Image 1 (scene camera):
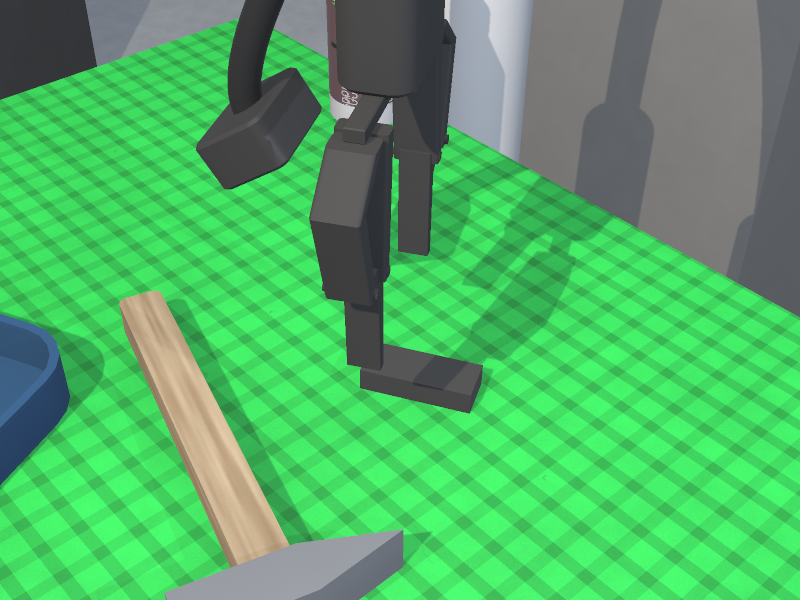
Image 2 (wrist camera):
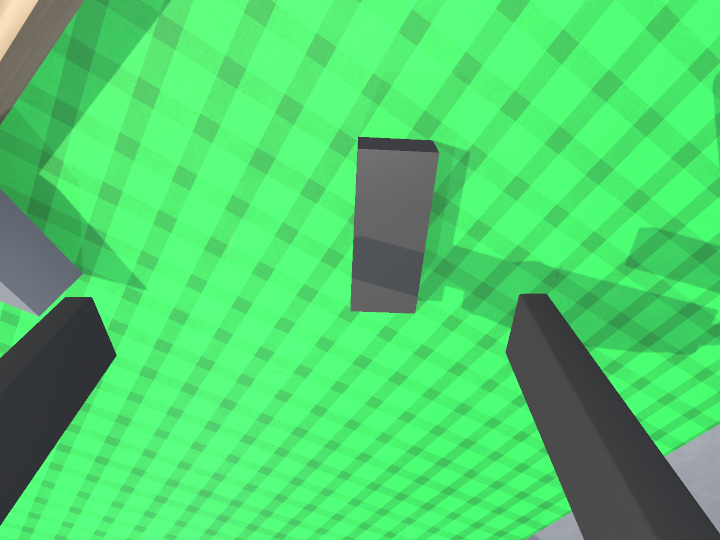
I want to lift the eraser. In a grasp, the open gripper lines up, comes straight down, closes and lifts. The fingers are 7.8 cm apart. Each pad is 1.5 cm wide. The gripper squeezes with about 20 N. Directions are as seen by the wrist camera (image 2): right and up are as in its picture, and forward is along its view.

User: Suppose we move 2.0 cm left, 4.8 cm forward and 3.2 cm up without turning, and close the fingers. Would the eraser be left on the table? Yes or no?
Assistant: Yes

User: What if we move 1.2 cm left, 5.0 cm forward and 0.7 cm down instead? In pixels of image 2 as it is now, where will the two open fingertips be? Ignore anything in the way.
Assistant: (162, 329) and (414, 327)
